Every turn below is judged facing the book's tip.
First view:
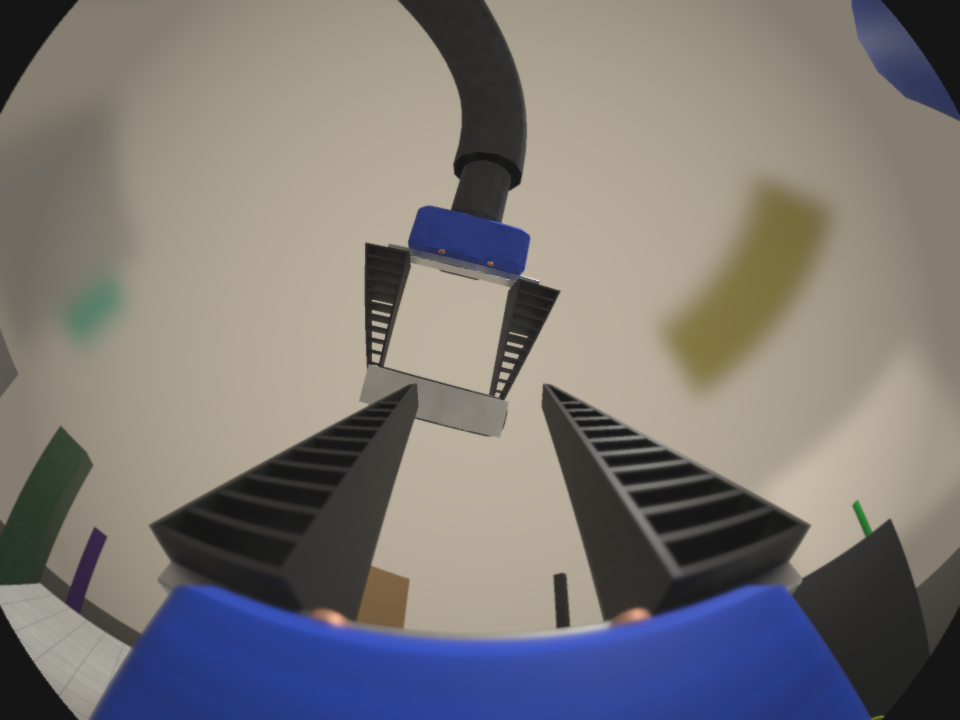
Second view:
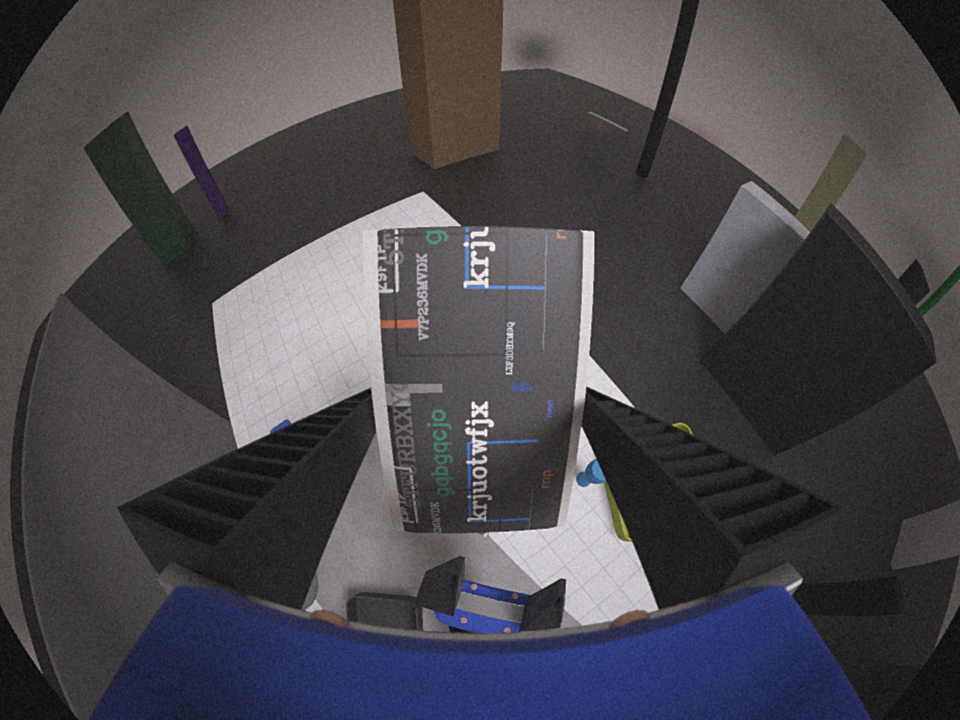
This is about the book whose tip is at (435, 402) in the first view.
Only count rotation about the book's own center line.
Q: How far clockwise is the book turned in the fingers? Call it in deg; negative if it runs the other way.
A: 2.4

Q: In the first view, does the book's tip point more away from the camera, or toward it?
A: toward

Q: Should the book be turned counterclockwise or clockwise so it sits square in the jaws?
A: counterclockwise
